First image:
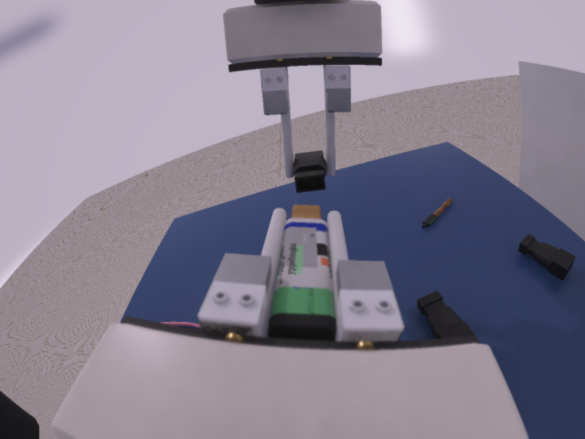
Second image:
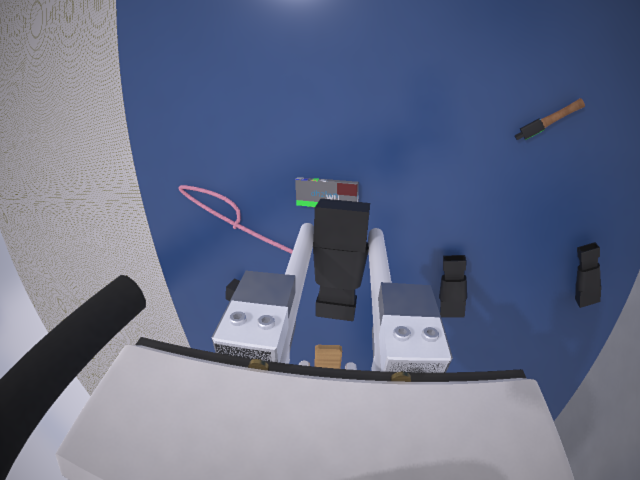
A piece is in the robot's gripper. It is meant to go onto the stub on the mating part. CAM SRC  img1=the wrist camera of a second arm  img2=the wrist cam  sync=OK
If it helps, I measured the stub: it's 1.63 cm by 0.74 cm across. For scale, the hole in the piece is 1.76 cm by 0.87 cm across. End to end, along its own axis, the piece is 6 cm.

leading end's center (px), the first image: (310, 183)
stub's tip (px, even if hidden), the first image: (306, 209)
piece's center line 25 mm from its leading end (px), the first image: (310, 172)
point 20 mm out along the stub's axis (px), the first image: (306, 196)
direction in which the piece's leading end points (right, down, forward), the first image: [-0.05, 0.46, -0.89]
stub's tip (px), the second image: (328, 347)
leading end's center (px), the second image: (335, 313)
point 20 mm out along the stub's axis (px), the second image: (330, 321)
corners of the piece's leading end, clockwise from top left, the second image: (318, 304), (355, 309), (353, 321), (314, 316)
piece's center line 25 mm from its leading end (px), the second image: (338, 272)
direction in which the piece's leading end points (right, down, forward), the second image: [-0.04, 0.92, 0.40]
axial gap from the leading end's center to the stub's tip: 29.7 mm
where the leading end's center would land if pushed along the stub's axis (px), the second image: (332, 353)
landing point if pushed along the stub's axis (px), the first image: (310, 201)
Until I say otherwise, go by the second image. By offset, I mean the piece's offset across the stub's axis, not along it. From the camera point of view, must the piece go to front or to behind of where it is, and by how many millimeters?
To behind, 5.3 mm
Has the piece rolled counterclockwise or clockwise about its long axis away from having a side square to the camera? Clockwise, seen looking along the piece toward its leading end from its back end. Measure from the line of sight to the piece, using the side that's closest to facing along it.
clockwise
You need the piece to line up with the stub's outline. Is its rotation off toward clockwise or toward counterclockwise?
It's off toward clockwise.
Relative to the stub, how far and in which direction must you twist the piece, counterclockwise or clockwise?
Twist it 10° counterclockwise.
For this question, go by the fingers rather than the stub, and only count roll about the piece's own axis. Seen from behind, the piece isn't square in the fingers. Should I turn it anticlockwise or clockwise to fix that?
anticlockwise
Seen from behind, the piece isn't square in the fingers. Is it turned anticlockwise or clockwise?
clockwise
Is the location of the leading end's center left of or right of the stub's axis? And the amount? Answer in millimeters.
2.4 mm right
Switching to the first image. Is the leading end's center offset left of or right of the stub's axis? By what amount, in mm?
2.2 mm right
